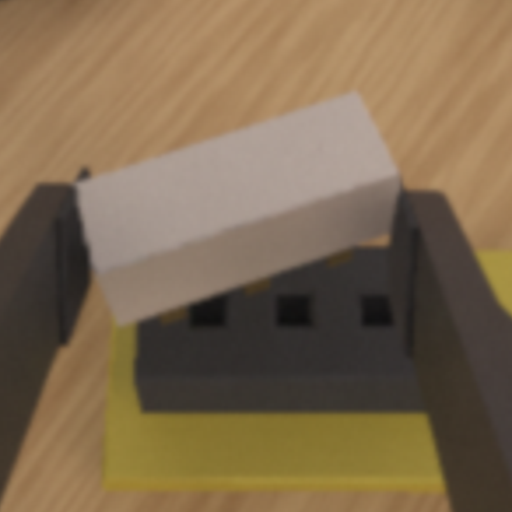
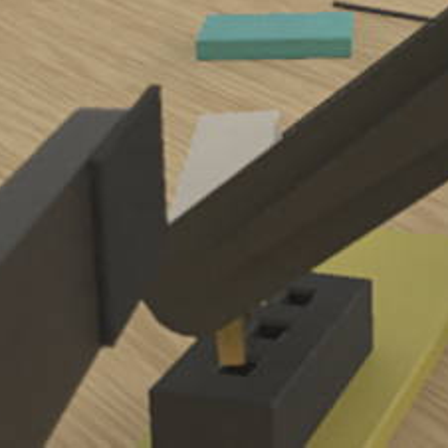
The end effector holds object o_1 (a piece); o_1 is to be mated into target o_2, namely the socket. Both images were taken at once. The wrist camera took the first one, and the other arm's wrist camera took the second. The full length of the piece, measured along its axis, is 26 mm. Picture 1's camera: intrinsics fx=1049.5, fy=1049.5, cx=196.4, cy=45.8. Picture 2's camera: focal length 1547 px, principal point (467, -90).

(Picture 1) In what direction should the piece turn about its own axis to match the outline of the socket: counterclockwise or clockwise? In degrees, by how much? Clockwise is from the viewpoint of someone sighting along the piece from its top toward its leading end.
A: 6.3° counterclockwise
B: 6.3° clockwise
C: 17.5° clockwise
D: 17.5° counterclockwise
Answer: C

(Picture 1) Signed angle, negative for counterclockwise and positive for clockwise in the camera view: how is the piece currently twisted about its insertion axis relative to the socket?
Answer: -17.5°

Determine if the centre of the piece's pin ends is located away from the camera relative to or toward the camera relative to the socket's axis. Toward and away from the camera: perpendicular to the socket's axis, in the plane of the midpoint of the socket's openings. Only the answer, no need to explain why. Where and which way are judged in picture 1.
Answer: Away

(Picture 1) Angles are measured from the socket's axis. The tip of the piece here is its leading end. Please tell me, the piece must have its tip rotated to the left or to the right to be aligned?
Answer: To the left.

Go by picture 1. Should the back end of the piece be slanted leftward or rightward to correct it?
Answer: It should be slanted rightward.

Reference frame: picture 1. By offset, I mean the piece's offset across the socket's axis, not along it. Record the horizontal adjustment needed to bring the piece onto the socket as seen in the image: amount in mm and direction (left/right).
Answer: 5 mm right

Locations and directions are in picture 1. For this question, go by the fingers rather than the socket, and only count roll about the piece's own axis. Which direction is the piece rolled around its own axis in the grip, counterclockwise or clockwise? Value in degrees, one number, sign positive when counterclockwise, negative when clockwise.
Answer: 19.5

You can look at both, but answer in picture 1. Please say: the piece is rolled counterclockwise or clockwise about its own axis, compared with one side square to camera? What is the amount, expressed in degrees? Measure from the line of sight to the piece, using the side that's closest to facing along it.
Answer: 7.2° counterclockwise
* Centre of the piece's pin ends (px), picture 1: (254, 280)
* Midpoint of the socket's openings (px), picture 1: (293, 308)
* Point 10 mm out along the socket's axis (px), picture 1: (295, 276)
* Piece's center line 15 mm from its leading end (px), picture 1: (242, 226)
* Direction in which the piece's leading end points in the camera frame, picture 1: [0.14, 0.63, 0.76]
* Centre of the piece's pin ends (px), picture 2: (242, 314)
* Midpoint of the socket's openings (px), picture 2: (268, 328)
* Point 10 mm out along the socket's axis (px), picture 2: (265, 271)
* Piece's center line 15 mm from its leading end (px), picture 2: (232, 229)
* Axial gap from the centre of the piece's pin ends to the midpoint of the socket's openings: 0.005 m
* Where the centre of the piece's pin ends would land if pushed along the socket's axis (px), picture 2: (243, 342)
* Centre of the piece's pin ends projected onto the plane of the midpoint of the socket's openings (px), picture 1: (254, 296)

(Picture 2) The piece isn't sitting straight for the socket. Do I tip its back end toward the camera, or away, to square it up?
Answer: Away

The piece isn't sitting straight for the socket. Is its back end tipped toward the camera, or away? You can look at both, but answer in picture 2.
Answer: Toward

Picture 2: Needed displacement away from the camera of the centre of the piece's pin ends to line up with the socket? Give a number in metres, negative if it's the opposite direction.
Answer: 0.004
